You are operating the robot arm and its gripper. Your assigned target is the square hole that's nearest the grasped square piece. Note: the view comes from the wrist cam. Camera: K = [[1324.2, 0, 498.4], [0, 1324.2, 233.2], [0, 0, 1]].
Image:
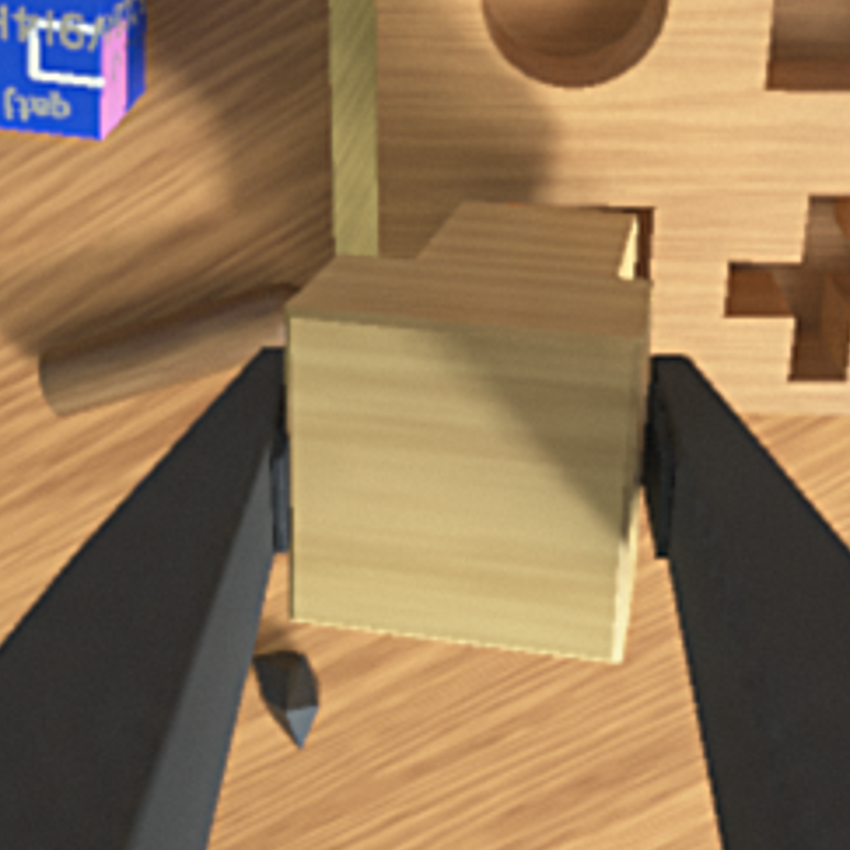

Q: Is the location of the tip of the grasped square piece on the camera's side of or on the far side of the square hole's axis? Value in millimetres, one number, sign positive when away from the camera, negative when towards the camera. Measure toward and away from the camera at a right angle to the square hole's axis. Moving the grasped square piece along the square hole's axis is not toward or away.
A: -3.5
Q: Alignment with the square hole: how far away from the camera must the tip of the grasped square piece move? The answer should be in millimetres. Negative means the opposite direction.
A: +3.5
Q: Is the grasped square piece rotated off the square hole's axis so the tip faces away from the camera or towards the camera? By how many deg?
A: away, 7 degrees
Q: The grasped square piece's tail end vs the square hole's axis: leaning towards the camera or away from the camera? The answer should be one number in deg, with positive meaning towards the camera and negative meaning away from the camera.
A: +7
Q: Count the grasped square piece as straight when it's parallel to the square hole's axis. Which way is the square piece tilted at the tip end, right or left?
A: Right
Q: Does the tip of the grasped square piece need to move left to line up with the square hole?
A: no
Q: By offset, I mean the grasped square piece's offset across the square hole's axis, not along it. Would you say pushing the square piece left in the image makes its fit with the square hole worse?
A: Yes
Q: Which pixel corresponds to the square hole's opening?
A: [562, 286]
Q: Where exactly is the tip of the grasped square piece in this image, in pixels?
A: [545, 290]
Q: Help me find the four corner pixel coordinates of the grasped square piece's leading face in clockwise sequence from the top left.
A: [463, 200], [637, 213], [626, 378], [459, 362]
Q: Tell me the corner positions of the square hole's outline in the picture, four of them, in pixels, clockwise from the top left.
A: [476, 202], [655, 206], [643, 366], [473, 362]
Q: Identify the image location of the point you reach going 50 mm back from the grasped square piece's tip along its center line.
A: [491, 408]
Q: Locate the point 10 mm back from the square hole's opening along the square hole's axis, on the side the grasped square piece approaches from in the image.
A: [565, 311]
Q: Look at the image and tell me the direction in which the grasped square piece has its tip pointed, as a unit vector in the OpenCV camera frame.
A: [0.17, -0.27, 0.95]
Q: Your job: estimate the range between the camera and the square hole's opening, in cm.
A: 22.8 cm
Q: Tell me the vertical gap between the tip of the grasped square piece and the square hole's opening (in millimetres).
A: 8.5 mm
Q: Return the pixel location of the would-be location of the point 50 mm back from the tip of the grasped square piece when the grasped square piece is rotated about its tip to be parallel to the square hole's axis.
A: [561, 447]
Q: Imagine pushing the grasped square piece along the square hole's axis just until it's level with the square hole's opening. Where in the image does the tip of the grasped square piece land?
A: [543, 269]
